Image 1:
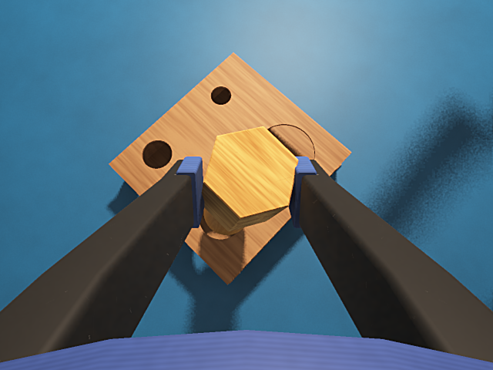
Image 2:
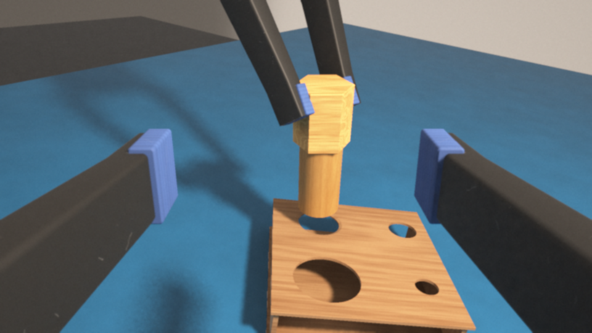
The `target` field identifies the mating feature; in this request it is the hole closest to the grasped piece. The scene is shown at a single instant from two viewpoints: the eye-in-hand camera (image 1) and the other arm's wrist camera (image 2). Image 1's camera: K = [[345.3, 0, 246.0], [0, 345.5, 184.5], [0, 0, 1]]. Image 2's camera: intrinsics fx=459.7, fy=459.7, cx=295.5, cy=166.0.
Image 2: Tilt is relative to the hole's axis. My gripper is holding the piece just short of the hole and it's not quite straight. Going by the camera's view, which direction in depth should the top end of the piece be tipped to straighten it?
Away from the camera
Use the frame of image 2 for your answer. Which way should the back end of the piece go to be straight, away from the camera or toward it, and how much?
Away from the camera, 7 degrees.
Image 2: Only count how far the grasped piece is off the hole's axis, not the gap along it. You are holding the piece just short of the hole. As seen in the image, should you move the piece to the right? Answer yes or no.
Yes
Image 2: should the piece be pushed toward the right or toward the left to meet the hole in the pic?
toward the right
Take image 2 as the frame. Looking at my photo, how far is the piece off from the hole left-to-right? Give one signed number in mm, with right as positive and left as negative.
-2.8 mm
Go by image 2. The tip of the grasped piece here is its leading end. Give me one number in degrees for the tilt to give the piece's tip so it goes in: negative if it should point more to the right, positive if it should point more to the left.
+6°
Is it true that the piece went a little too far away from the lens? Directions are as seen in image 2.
No
